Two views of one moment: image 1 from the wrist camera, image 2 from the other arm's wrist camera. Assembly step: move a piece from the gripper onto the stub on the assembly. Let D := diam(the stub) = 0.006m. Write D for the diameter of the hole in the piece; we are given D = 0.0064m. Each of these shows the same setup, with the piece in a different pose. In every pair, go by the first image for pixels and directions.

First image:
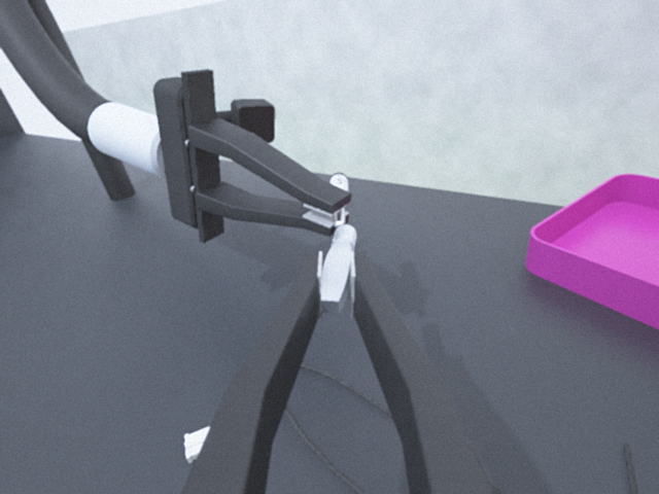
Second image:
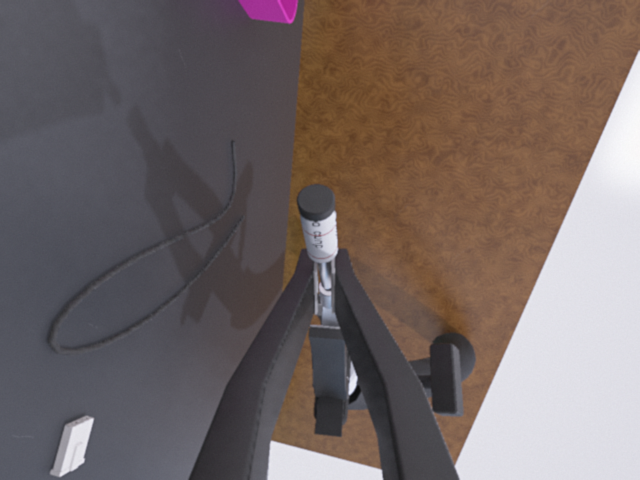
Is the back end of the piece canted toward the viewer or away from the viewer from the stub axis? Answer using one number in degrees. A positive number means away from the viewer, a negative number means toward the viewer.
-1

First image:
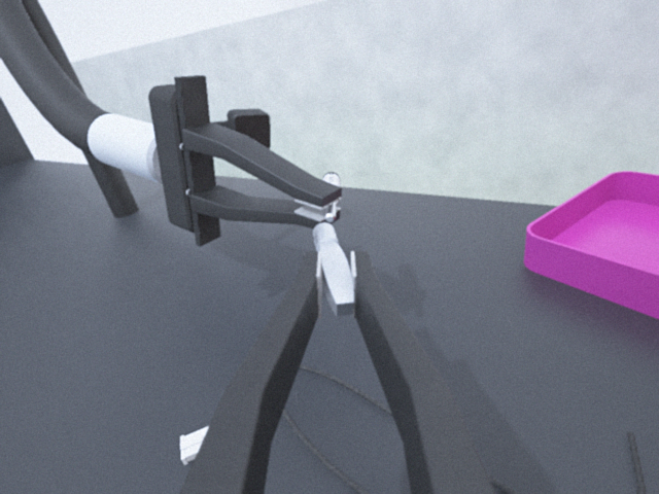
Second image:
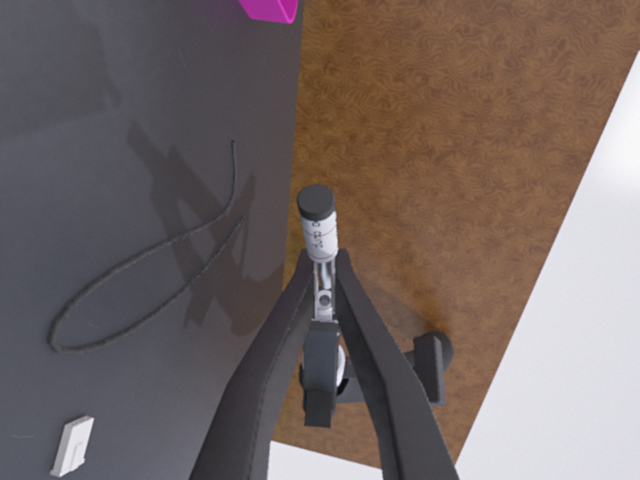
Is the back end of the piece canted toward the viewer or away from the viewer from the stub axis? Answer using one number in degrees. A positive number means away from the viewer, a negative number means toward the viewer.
4
